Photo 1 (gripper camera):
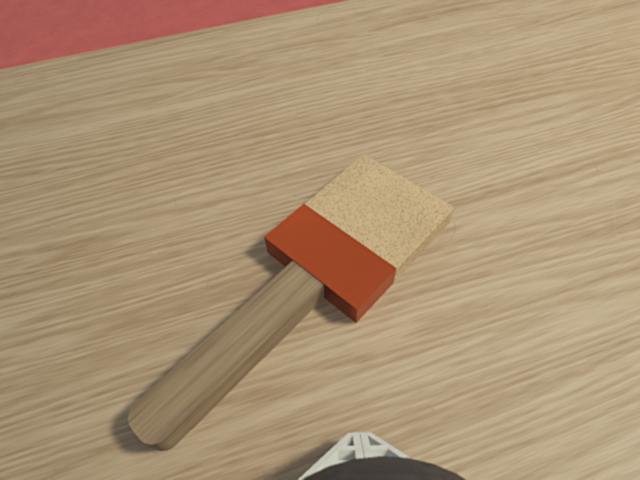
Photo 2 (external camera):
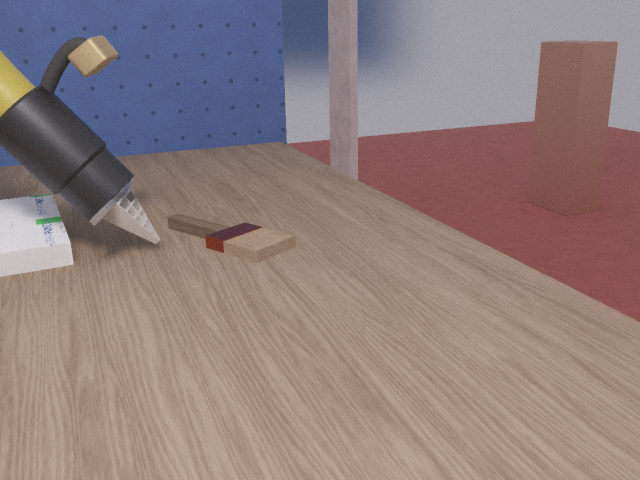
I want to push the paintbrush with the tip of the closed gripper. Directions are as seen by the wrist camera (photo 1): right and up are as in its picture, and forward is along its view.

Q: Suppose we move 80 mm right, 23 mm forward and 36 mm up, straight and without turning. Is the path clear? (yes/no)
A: yes
